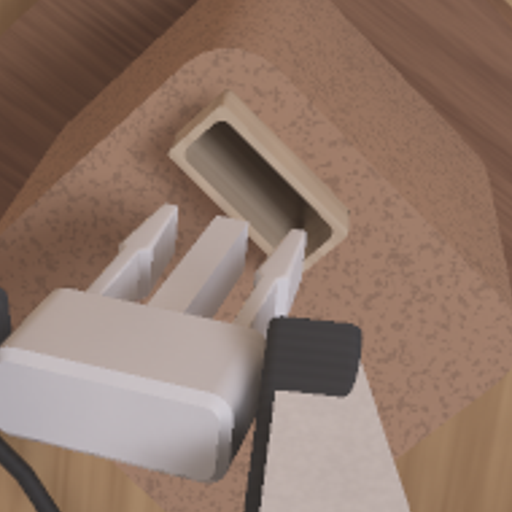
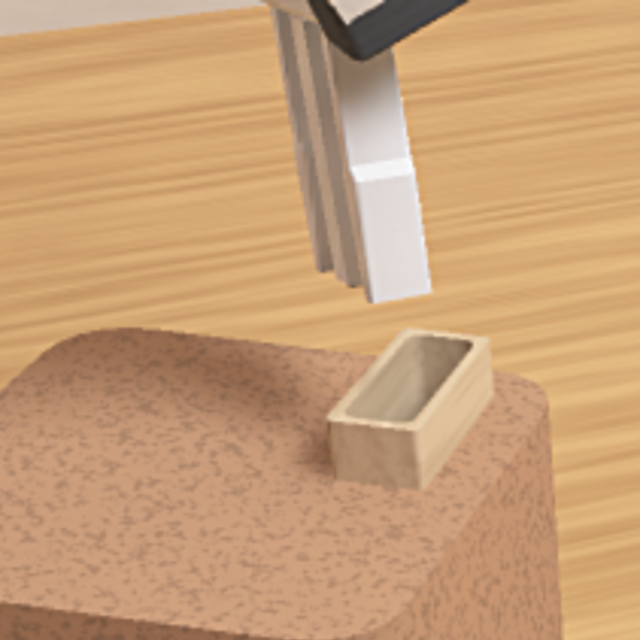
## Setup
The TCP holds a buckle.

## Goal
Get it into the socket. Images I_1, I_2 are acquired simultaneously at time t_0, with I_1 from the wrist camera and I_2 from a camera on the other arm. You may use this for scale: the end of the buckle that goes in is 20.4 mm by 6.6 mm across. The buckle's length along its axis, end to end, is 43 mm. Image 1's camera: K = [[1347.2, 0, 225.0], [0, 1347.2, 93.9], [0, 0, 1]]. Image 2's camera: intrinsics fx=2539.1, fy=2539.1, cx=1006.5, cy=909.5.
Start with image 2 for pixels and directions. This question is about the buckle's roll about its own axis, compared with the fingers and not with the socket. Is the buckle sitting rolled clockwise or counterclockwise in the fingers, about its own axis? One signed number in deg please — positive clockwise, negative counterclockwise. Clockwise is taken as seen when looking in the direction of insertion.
1
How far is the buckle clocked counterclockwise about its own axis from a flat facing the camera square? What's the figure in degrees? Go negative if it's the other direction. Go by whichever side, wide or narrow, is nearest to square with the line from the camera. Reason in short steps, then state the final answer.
Across its tip, its midline runs from (342, 286) to (402, 275)
Square to the camera, that would run from (340, 284) to (404, 277)
So it's rolled about 17° counterclockwise
Final answer: 17
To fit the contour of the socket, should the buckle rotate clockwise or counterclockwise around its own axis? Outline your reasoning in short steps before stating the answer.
Across its tip, its midline runs from (342, 286) to (402, 275)
Matched to the socket, that would run from (343, 280) to (402, 280)
So it's rolled about 41° counterclockwise
Final answer: Clockwise
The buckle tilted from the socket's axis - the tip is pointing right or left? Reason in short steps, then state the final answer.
Tip at (372, 280)
20 mm back along its center line: (340, 86)
If it were straight, that would be at (353, 93)
The difference has a component of 12.6 px left
At about 10.09 px/mm, that's 12.6 / 10.09 = 1.2 mm
Its tail end leans asin(1.2 / 20) = 3° that way, so its tip points right
Final answer: Right
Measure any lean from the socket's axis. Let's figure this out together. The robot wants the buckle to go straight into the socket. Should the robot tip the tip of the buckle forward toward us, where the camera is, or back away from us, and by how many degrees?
Back away from us, 9 degrees.
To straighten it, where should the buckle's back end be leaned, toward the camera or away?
It should be leaned toward the camera.
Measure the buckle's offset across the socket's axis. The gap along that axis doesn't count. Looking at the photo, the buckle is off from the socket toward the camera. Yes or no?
No
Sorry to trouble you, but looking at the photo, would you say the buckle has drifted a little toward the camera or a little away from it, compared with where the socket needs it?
away
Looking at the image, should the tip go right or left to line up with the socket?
Right
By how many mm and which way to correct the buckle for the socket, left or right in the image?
2.9 mm right
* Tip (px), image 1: (231, 241)
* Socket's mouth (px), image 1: (258, 193)
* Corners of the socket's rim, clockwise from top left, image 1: (179, 154), (222, 116), (337, 232), (293, 269)
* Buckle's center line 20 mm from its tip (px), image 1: (180, 312)
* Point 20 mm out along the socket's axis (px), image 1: (243, 258)
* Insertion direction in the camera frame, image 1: [0.11, -0.30, 0.95]
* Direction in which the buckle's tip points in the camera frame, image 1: [0.28, -0.29, 0.92]
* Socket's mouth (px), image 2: (410, 377)
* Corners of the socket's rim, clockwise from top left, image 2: (410, 333), (477, 341), (410, 424), (339, 416)
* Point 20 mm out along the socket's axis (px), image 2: (393, 199)
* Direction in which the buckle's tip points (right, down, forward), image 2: [0.05, 0.88, 0.48]
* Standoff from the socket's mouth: 10.7 mm
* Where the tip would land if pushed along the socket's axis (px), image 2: (382, 373)
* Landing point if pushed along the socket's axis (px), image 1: (240, 208)
